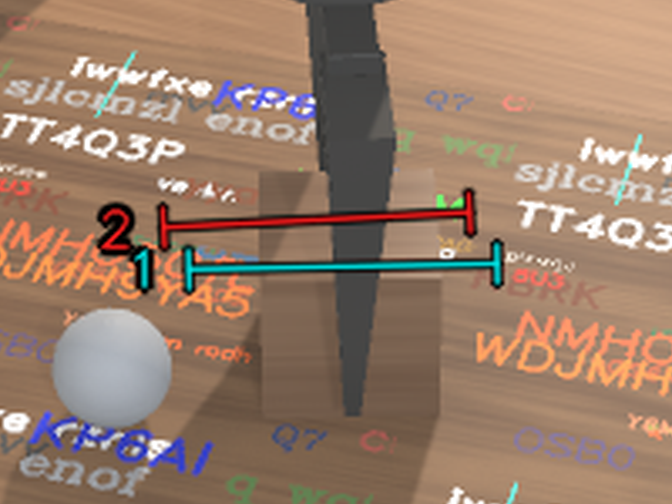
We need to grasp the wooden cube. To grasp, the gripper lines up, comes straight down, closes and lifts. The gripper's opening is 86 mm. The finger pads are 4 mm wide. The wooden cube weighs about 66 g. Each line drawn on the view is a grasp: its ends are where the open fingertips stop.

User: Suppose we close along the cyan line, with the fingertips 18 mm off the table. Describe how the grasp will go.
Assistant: It's held firmly, and lifts cleanly.
